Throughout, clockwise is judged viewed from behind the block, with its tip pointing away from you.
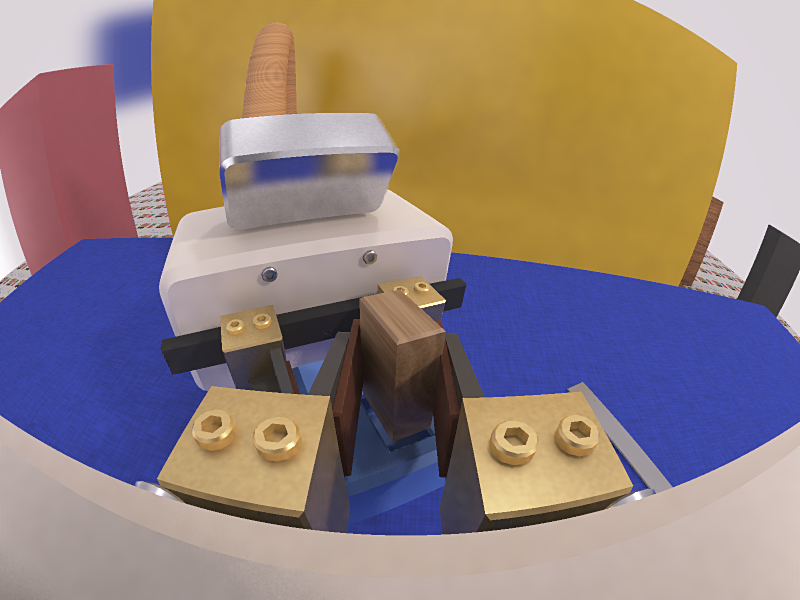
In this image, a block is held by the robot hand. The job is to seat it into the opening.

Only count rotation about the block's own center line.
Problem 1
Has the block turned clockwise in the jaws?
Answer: No
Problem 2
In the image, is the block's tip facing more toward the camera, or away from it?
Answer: Away
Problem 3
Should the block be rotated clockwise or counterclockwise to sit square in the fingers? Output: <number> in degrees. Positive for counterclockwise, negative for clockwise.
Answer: -27
